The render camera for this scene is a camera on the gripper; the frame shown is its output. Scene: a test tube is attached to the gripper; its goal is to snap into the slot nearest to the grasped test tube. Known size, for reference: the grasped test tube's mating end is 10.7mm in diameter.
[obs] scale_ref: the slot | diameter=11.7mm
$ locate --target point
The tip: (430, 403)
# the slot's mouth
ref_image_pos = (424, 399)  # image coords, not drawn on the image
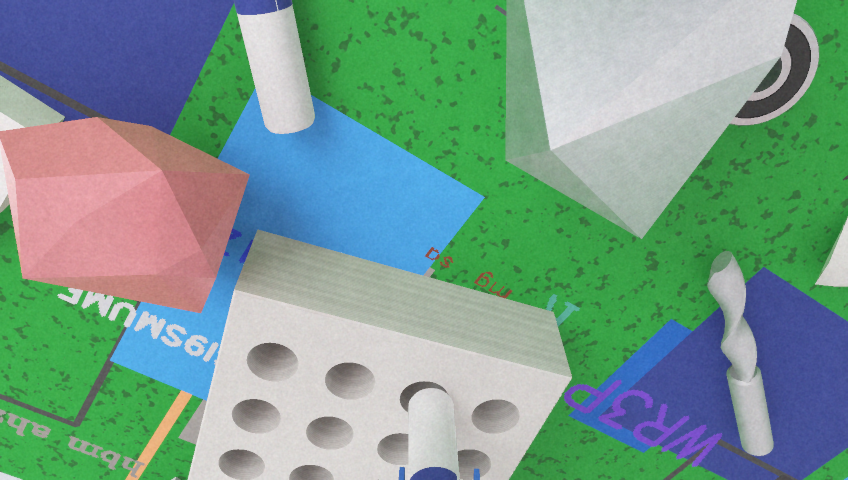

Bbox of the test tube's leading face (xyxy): [410, 388, 450, 418]
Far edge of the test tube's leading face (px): (431, 418)
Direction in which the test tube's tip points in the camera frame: [-0.02, -0.48, 0.87]
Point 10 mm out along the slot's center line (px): (424, 432)
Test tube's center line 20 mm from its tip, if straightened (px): (432, 473)
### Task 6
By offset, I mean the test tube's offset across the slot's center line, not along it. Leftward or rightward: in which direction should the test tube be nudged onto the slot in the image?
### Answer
Leftward
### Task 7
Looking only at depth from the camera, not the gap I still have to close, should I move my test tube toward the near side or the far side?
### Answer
Toward the near side.
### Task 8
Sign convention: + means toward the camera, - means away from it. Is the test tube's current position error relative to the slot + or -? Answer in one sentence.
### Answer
The error is -.
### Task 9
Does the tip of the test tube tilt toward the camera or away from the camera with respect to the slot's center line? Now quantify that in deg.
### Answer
Away, 3°
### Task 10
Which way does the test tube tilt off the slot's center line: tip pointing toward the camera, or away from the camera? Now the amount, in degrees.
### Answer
Away, 3°
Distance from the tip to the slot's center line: 1.8 mm
